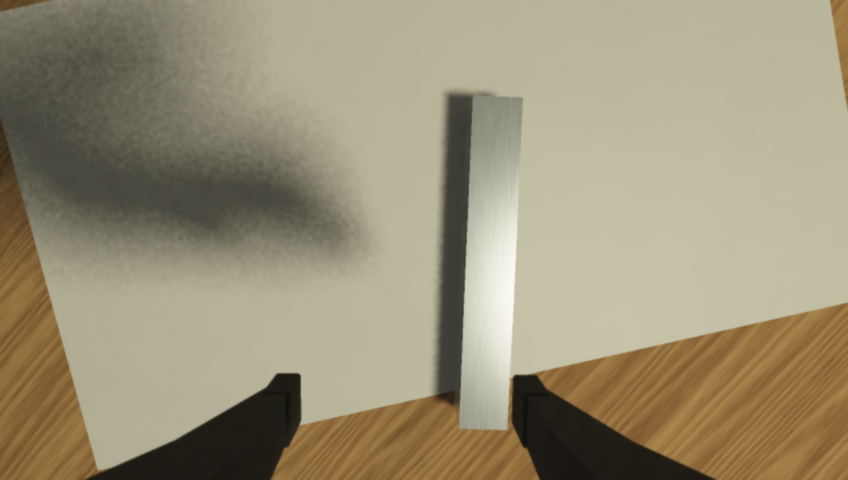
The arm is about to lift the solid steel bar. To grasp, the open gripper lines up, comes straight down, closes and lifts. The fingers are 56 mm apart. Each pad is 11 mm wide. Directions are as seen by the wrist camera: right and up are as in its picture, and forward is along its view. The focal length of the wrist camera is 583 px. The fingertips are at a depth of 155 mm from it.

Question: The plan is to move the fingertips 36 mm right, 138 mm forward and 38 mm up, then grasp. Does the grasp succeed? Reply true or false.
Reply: true

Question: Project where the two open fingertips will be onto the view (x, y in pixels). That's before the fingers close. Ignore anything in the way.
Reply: (430, 248) and (541, 249)
